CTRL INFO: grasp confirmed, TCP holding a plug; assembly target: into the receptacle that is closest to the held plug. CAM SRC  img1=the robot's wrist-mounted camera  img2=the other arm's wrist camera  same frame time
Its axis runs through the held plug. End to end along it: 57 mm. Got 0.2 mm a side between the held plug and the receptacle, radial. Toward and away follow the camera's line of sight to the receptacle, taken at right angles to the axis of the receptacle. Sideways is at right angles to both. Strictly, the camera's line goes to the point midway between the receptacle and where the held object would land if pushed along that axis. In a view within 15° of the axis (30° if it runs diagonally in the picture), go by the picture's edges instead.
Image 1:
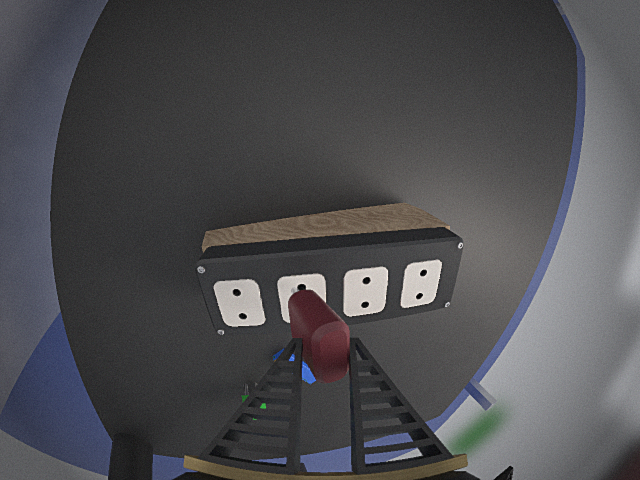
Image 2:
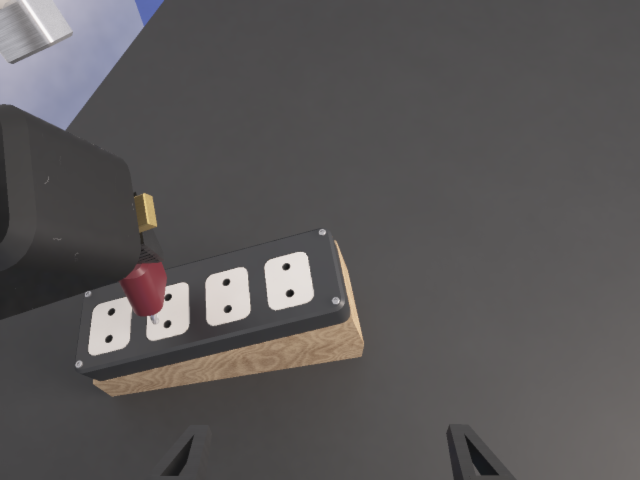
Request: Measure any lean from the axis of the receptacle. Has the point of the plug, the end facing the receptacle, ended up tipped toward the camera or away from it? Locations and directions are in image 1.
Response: Away from it
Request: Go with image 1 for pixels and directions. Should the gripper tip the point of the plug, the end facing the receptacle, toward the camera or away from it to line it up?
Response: Toward the camera
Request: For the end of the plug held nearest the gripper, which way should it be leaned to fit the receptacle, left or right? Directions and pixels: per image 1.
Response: left
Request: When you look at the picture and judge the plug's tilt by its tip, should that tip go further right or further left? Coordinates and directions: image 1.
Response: The tip should go further right.
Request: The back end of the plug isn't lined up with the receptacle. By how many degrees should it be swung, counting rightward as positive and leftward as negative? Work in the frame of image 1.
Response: -15°
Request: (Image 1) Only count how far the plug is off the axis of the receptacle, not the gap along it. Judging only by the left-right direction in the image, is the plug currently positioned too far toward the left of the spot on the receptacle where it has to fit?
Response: Yes
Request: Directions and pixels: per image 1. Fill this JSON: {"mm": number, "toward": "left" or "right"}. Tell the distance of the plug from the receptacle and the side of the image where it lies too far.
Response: {"mm": 4.7, "toward": "left"}
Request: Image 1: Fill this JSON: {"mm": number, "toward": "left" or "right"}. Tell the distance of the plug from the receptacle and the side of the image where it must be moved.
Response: {"mm": 4.7, "toward": "right"}
